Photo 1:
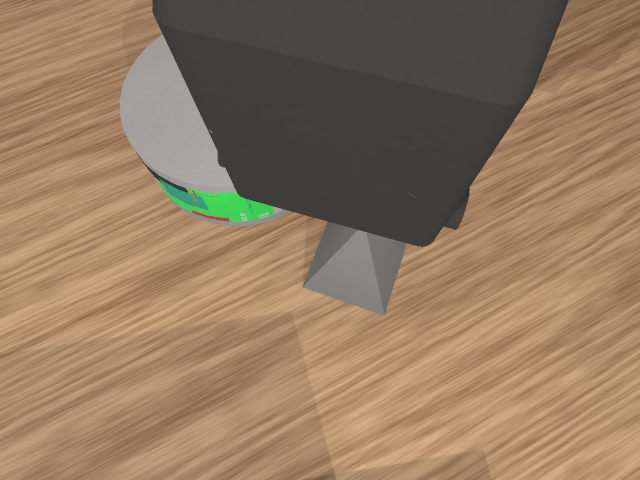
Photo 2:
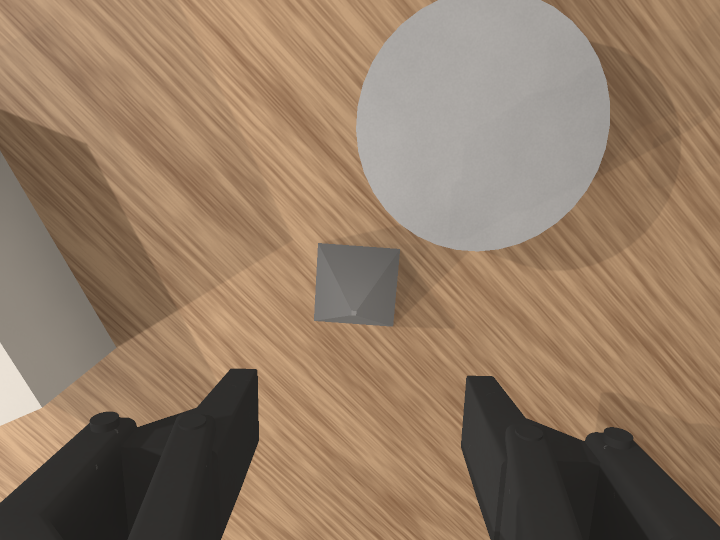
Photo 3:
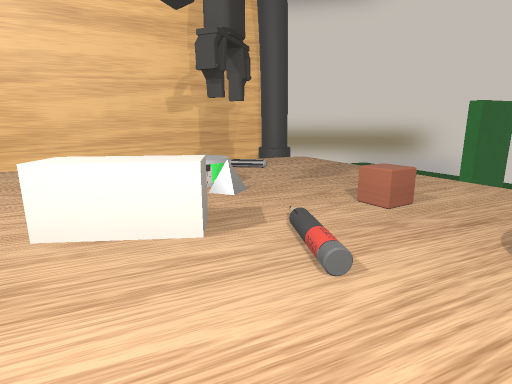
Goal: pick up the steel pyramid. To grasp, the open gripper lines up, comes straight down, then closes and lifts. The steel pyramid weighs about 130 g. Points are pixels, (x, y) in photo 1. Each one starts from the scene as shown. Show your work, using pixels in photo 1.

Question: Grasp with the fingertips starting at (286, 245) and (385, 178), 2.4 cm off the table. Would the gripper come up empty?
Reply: Way in: clear.
The fingers overlap it by 0.6 cm from their tips.
They meet a corner or a slope.
That's too steep for friction to hold.
Answer: Yes.

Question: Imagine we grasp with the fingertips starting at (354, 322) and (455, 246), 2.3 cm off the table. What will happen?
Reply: Way in: clear.
Between the pads: nothing. They close 0.3 cm to the side of it.
Answer: The fingers miss it, and close on air.
